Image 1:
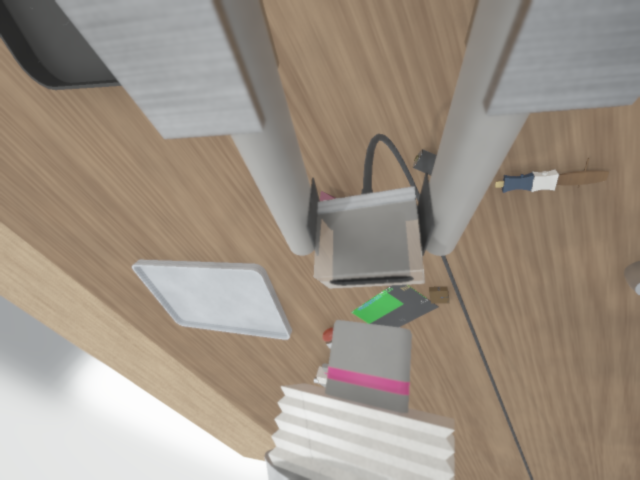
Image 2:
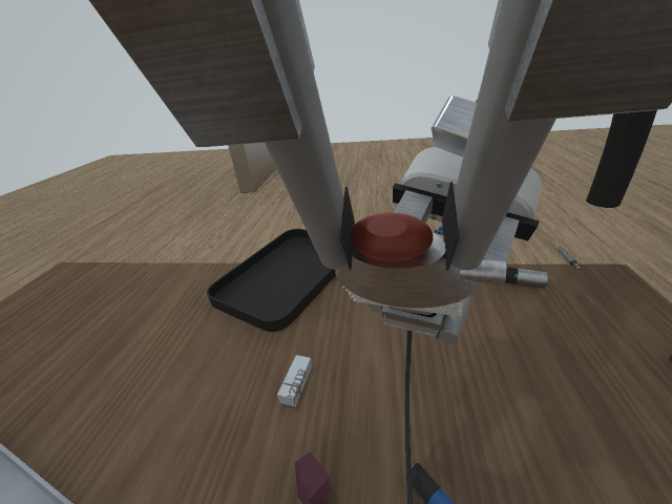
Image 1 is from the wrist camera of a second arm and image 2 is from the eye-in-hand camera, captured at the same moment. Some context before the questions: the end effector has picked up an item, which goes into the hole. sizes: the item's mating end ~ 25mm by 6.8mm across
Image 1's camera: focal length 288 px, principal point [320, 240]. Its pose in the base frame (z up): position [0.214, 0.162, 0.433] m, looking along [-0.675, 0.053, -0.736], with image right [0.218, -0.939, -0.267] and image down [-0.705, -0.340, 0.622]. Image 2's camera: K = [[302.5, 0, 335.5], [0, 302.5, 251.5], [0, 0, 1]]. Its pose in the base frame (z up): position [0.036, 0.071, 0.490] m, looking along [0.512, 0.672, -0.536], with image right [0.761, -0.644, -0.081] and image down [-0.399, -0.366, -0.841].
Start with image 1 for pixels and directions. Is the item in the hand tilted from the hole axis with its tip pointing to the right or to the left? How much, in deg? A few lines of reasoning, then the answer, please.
Tip at [371, 325]
30 mm back along its center line: [361, 432]
If it were straight, that would be at [375, 435]
The difference has a component of 13.6 px to the left
At about 3.58 px/mm, that's 13.6 / 3.58 = 3.8 mm
Its back end leans asin(3.8 / 30) = 7° that way, so its tip points to the right
=> 7 degrees right
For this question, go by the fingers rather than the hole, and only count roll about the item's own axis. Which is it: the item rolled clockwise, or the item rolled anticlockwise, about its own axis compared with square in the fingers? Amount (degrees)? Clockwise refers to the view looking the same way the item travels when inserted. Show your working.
Across its tip, its midline runs from [337, 320] to [409, 329]
Square in the fingers, that would run from [339, 321] to [408, 329]
So it's rolled about 9° clockwise
=> 9 degrees clockwise
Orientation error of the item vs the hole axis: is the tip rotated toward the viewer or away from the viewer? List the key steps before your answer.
Tip at [371, 325]
30 mm back along its center line: [361, 432]
If it were straight, that would be at [375, 435]
The difference has a component of 0.7 px away from the viewer
At about 0.8 px/mm, that's 0.7 / 0.8 = 0.9 mm
Its back end leans asin(0.9 / 30) = 2° that way, so its tip points toward the viewer
=> Toward
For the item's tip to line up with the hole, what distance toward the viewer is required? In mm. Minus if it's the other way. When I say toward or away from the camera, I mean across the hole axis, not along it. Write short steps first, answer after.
Image 1: tip at [371, 325], hole at [369, 280]
Image 2: tip at [410, 306], hole at [413, 305]
Let g be the gap along the axis, d the offset away from image 1's camera, and s the offset to the right in image 1
s ≈ 0.1 mm
In image 1 it looks 14.0 mm out along the axis: 0.97 g + 0.25 d = 14.0
In image 2 it looks -0.5 mm out along the axis: 0.3 g - 0.93 d - 0.22 s = -0.5
Solving: g = 13.2 mm, d = 4.8 mm
=> 4.8
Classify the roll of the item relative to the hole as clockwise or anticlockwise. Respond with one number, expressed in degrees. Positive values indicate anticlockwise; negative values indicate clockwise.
2
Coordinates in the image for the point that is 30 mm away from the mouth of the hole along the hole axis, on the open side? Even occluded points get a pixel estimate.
[373, 384]
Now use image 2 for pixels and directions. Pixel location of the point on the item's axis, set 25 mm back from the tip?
[405, 288]
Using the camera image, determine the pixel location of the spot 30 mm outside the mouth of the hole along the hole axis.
[415, 286]
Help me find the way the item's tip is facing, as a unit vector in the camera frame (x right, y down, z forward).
[0.30, 0.47, 0.83]
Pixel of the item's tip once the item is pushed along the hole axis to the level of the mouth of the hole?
[410, 313]
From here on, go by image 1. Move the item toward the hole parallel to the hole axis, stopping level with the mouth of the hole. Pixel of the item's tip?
[370, 284]
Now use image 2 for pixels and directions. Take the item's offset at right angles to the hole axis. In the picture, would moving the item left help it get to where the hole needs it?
No
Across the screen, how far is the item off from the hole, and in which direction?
1.1 mm to the left
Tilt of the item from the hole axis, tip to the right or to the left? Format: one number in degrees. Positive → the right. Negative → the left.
7
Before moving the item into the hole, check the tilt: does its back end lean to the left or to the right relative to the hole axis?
Left
